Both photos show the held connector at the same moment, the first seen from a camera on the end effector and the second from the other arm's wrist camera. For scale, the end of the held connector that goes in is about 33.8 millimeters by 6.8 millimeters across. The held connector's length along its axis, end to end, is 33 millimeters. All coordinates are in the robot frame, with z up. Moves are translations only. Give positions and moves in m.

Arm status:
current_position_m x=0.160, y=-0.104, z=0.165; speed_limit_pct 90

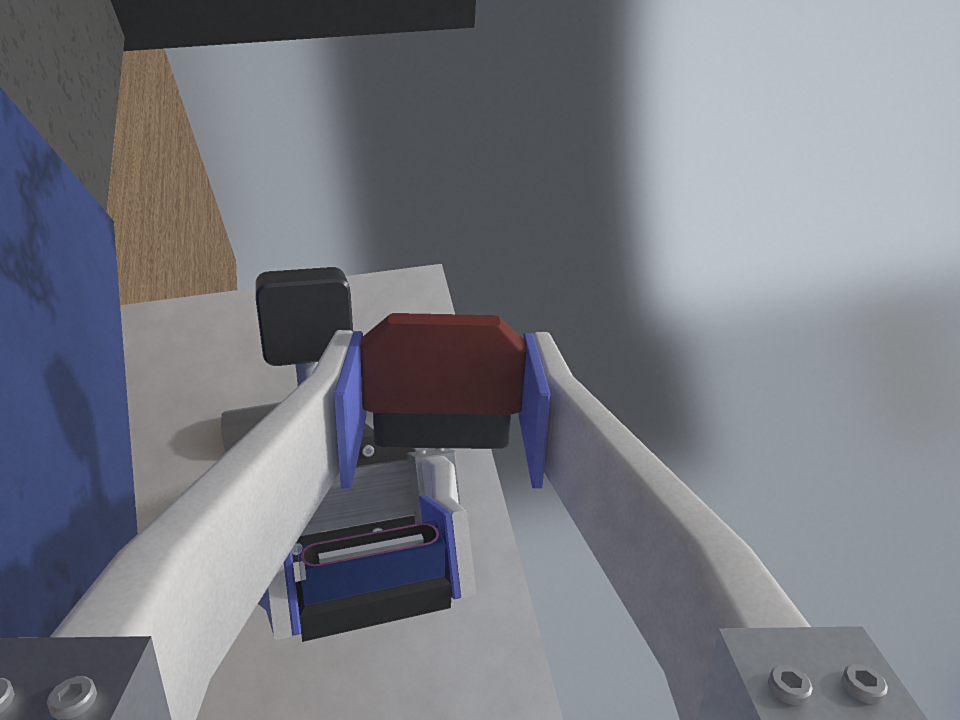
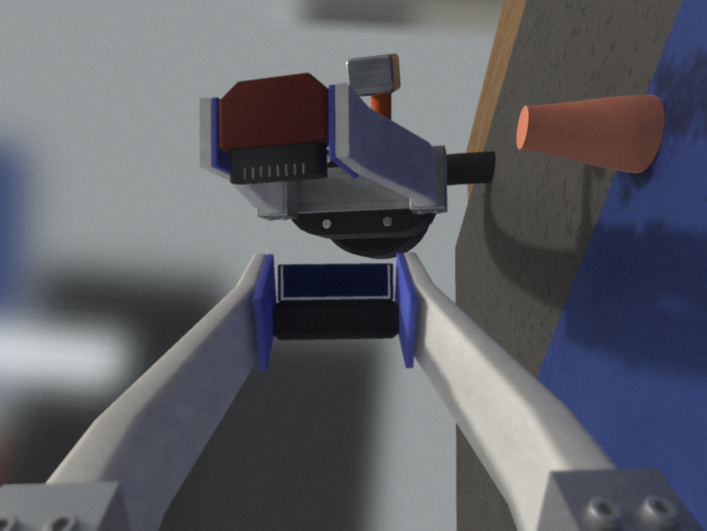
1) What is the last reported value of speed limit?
90%

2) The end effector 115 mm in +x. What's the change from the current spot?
x=0.115, y=0.000, z=0.000
